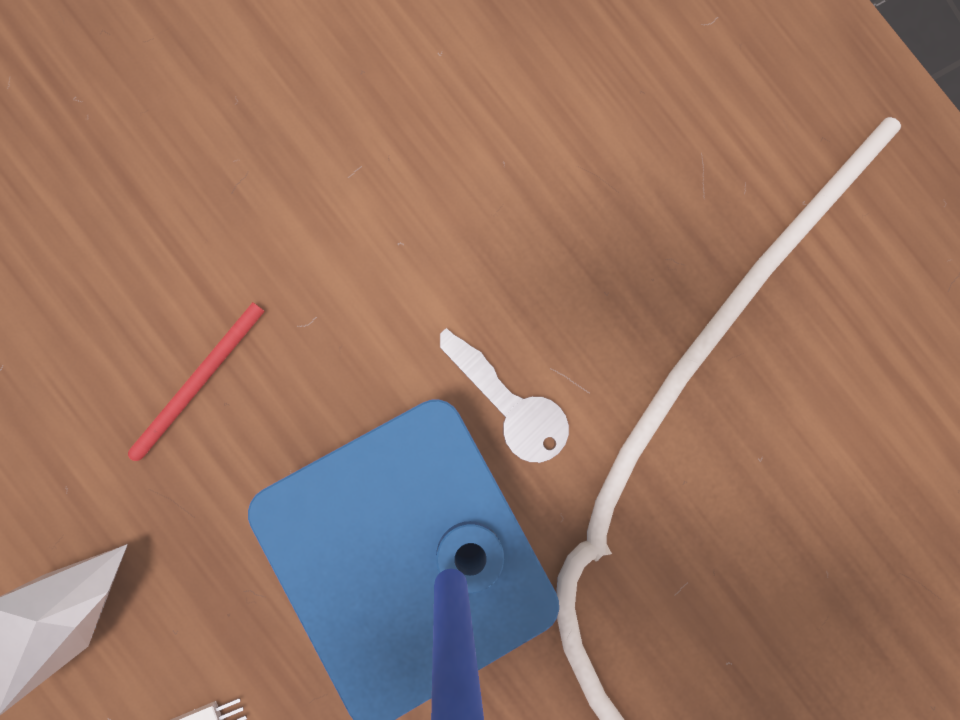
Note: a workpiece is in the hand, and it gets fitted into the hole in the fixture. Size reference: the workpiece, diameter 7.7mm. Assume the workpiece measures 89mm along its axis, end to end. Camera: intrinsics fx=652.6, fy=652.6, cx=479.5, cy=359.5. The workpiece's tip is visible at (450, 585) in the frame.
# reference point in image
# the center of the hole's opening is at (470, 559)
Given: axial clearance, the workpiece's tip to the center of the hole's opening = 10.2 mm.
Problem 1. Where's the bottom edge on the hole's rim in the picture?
(470, 575)
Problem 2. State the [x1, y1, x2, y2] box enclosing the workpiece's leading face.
[434, 568, 467, 601]
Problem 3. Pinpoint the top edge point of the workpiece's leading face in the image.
(450, 568)
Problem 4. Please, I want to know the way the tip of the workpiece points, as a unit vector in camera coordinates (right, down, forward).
[-0.06, 0.00, 1.00]
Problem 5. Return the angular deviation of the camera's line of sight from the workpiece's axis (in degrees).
19°
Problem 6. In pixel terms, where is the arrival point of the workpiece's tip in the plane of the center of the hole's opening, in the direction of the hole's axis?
(449, 574)
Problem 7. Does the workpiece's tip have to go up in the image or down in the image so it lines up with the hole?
Up
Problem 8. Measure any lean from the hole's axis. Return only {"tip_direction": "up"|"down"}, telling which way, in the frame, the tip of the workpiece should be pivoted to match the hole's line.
{"tip_direction": "down"}
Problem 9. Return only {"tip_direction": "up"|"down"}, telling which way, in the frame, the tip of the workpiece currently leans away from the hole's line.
{"tip_direction": "up"}
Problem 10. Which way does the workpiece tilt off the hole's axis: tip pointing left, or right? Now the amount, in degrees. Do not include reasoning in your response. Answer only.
0°
